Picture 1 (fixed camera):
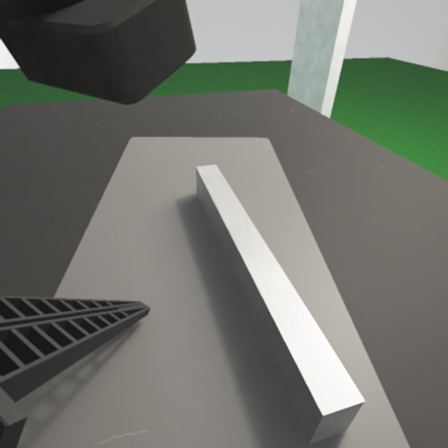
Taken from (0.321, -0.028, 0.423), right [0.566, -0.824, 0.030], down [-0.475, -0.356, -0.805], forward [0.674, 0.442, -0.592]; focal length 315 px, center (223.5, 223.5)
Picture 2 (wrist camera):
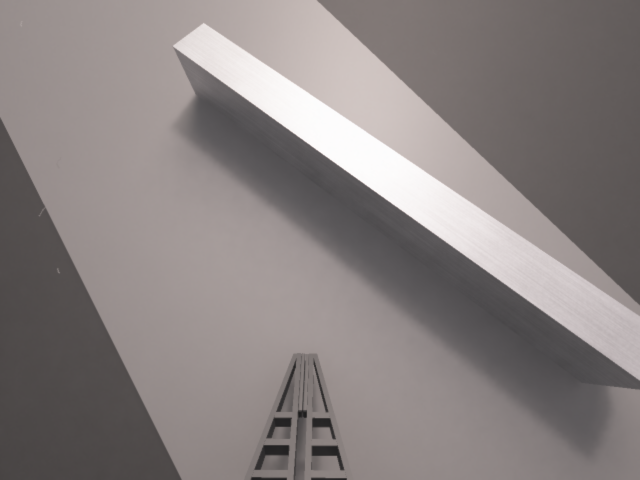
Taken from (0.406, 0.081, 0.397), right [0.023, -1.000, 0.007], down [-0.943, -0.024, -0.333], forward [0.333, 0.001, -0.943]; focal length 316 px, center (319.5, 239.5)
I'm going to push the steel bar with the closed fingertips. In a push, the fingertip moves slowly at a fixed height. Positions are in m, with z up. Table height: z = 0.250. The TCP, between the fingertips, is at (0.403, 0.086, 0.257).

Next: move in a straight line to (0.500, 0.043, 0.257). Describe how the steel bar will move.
It slides, and turns counterclockwise by about 15° (seen from above).

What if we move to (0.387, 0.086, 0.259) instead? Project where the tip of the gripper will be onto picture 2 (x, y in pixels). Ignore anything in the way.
(303, 403)
